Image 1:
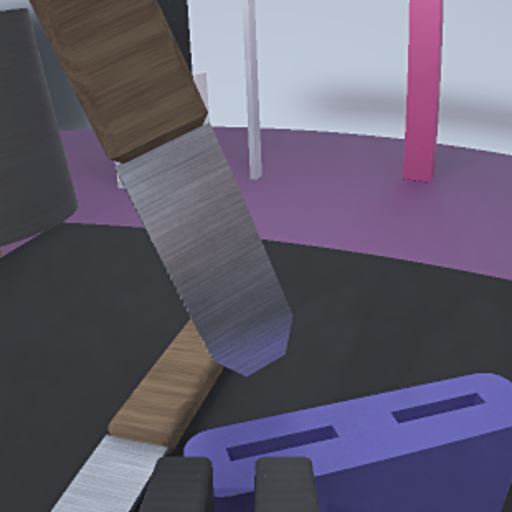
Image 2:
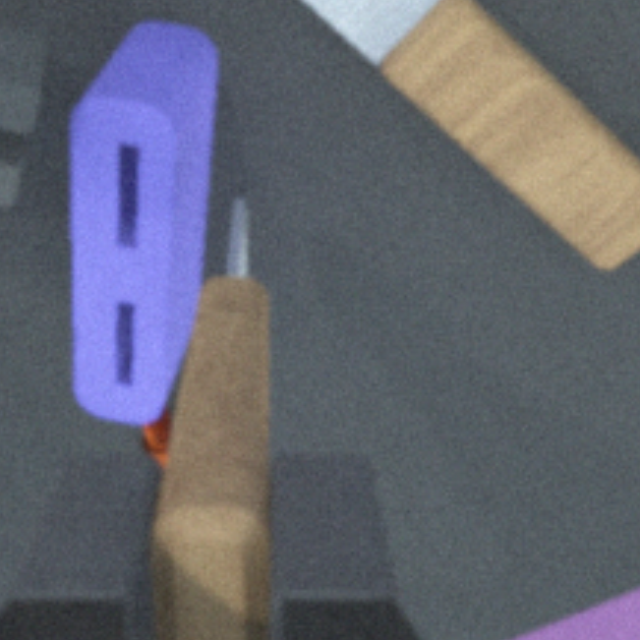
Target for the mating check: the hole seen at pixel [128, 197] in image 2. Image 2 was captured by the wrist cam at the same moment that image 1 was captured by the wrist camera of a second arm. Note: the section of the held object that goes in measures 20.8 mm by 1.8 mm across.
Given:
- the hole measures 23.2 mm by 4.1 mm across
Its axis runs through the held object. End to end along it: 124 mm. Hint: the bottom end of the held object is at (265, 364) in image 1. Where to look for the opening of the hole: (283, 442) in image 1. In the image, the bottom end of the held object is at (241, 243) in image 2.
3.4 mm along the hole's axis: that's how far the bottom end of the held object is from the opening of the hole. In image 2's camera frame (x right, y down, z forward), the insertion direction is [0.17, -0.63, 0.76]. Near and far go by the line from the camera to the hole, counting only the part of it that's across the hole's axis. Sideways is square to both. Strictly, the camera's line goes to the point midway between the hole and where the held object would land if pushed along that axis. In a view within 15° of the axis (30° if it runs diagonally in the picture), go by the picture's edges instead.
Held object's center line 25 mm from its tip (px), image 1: (222, 272)
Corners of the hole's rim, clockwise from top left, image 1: (225, 448), (332, 425), (339, 437), (230, 461)
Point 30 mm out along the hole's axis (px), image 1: (280, 313)
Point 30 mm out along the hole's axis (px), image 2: (80, 283)
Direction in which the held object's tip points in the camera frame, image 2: [0.00, -0.38, 0.92]
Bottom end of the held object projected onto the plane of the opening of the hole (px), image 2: (245, 234)
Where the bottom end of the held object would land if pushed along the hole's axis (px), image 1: (265, 376)

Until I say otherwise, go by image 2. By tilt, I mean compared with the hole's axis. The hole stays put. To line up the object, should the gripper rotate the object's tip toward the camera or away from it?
Rotate the tip 20° toward the camera.

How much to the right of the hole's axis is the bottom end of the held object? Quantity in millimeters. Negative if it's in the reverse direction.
23.5

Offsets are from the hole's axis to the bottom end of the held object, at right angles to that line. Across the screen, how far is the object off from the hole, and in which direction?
23.5 mm to the right

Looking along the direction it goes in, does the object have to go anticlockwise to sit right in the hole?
No

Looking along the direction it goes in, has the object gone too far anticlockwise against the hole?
Yes

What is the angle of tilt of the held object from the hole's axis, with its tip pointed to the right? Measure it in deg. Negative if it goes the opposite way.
-2

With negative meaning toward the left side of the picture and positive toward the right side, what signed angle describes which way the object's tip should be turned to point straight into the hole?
+2°

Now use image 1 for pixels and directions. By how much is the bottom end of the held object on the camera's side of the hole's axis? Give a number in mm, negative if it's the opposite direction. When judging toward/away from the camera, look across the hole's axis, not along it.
-23.6
